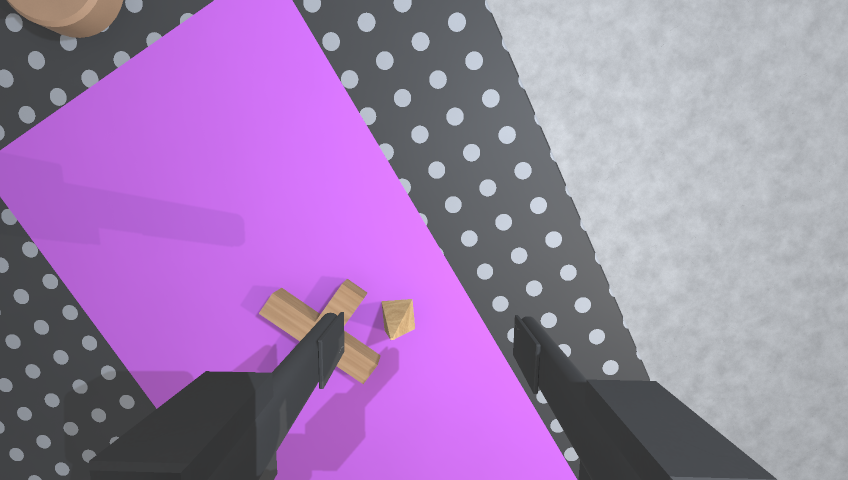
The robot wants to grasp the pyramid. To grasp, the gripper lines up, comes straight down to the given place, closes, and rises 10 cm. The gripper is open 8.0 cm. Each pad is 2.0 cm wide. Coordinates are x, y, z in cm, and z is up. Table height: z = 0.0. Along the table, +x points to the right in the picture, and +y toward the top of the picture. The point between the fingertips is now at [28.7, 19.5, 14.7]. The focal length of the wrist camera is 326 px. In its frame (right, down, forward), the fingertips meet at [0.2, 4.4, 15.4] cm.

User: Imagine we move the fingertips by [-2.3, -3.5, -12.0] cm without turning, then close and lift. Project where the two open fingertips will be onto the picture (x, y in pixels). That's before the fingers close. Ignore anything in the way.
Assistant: [355, 313] and [448, 315]

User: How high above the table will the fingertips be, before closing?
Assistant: 2.7 cm

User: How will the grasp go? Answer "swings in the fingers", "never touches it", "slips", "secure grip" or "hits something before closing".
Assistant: secure grip
